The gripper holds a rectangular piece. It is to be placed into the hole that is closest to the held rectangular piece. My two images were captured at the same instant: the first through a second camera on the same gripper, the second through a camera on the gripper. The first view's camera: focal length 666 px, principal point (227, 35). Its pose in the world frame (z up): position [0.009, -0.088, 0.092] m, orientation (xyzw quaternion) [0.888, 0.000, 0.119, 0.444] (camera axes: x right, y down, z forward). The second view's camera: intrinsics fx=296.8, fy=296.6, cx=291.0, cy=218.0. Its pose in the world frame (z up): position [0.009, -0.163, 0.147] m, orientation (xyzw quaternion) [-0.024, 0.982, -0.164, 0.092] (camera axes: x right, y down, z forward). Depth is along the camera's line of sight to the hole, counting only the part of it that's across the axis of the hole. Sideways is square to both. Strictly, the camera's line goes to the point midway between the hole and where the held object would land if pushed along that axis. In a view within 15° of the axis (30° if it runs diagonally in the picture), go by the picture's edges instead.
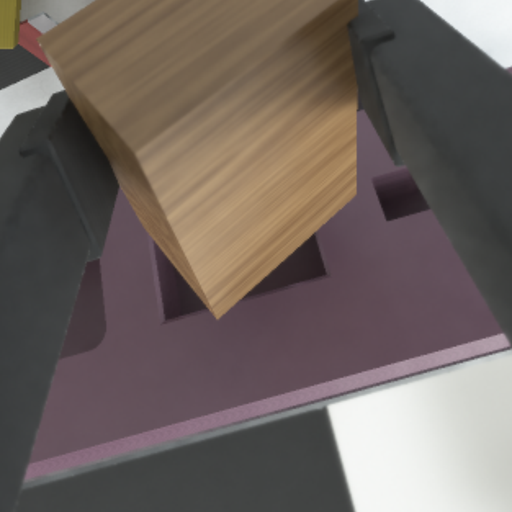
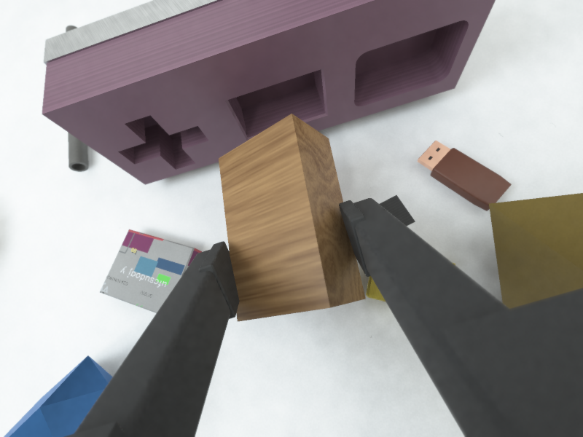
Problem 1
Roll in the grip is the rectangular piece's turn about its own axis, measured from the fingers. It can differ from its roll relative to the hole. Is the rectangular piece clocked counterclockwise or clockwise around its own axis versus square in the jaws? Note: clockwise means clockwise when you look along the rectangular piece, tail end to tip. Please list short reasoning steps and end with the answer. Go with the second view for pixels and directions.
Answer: Across its tip, its midline runs from (241, 166) to (311, 127)
Square in the fingers, that would run from (229, 158) to (319, 137)
So it's rolled about 28° counterclockwise
So: counterclockwise

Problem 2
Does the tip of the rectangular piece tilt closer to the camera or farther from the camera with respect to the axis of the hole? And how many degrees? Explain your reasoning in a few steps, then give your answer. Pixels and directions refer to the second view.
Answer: If it were straight, the rectangular piece would be seen about 55° from end-on
It's seen about 61° from end-on
Its tail end leans 61 - 55 = 6° farther from the camera, so its tip points closer to the camera
So: closer, 6°

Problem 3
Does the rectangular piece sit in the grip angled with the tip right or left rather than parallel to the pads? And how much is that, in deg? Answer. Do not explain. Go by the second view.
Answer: right, 7°

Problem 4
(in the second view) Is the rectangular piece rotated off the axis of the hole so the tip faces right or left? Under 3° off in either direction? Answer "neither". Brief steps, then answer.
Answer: Tip at (273, 148)
50 mm back along its center line: (292, 259)
If it were straight, that would be at (300, 255)
The difference has a component of 9.5 px left
At about 2.56 px/mm, that's 9.5 / 2.56 = 3.7 mm
Its tail end leans asin(3.7 / 50) = 4° that way, so its tip points right
So: right

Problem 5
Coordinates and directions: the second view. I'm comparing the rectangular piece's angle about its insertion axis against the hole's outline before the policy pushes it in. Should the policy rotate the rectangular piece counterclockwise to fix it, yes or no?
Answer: No.

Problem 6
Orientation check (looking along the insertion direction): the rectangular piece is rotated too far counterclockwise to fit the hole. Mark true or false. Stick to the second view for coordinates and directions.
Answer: True
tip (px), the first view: (249, 211)
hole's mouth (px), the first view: (232, 241)
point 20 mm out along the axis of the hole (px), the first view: (215, 216)
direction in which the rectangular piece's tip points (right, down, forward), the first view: [0.14, 0.63, 0.76]
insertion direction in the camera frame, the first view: [0.20, 0.54, 0.82]
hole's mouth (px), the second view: (281, 108)
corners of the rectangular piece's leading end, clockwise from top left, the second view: (218, 158), (291, 113), (328, 138), (260, 173)
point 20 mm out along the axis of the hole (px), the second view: (290, 143)
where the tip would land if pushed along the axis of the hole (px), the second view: (264, 111)
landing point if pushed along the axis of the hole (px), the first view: (263, 238)
